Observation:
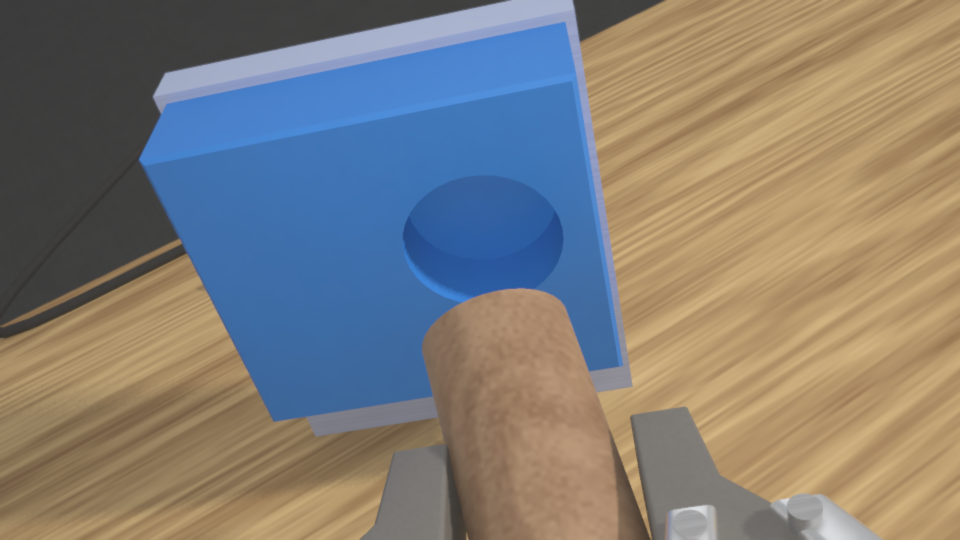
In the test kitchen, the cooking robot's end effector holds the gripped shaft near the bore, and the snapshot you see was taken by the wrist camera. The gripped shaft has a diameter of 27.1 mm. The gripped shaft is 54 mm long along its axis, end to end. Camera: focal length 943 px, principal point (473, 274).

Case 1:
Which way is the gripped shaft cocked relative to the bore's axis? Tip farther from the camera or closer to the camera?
closer
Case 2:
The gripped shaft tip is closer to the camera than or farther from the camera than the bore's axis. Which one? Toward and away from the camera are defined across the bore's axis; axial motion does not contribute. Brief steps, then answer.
Tip at (495, 335), bore at (482, 243)
Gap along the axis ≈ 18.6 mm
Pushed straight in, it lands at (492, 271)
Its miss has a component of 28.1 px farther from the camera
Scale that way ≈ 4.09 px/mm
Offset = 28.1 / 4.09 = 6.9 mm
Final answer: farther
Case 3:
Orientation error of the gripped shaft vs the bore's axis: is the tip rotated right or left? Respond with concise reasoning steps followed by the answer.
Tip at (495, 335)
30 mm back along its center line: (541, 486)
If it were straight, that would be at (501, 466)
The difference has a component of 40.5 px right
At about 6.31 px/mm, that's 40.5 / 6.31 = 6.4 mm
Its rear end leans asin(6.4 / 30) = 12° that way, so its tip points left
Final answer: left
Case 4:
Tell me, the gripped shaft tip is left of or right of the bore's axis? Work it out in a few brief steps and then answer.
Tip at (495, 335), bore at (482, 243)
Gap along the axis ≈ 18.6 mm
Pushed straight in, it lands at (492, 271)
Its miss has a component of 8.5 px right
Scale that way ≈ 5.17 px/mm
Offset = 8.5 / 5.17 = 1.6 mm
Final answer: right
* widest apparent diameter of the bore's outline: 161 px
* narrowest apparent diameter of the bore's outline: 128 px
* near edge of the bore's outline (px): (480, 175)
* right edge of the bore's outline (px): (563, 240)
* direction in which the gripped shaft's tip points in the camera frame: [-0.23, -0.77, 0.59]
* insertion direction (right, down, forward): [-0.01, -0.63, 0.78]
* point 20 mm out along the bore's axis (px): (485, 312)
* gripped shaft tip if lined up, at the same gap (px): (485, 306)
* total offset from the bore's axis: 7.1 mm
